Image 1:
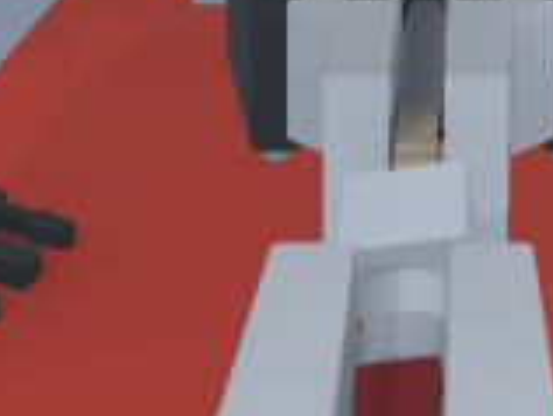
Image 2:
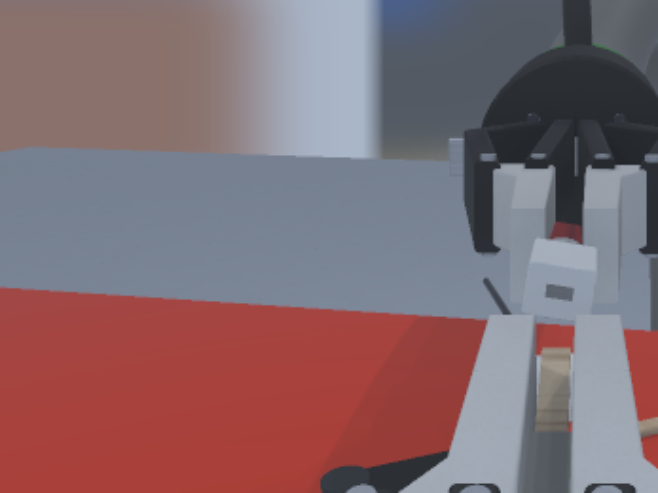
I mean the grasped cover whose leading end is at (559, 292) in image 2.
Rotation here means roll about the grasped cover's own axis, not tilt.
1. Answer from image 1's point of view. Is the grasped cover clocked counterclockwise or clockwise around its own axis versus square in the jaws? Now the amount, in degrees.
9° counterclockwise
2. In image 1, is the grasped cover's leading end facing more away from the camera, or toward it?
Away
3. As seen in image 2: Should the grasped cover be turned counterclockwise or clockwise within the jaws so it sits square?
Counterclockwise
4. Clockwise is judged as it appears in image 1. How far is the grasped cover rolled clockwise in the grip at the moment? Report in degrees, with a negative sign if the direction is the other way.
-9
